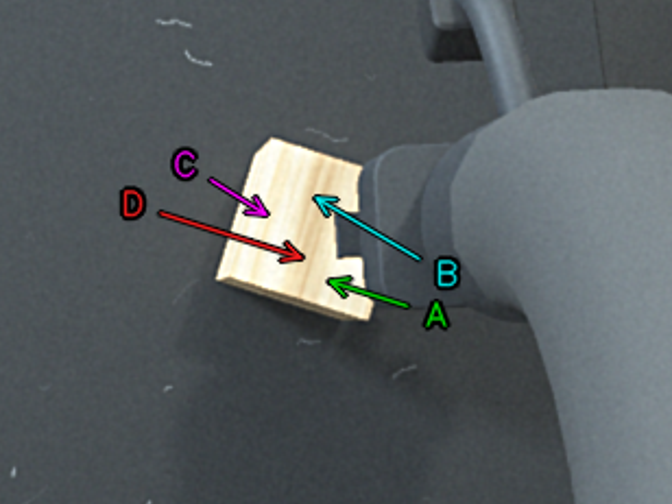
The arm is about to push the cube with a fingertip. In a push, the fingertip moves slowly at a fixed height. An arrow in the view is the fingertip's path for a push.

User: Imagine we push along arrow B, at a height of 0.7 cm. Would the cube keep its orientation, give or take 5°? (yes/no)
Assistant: no
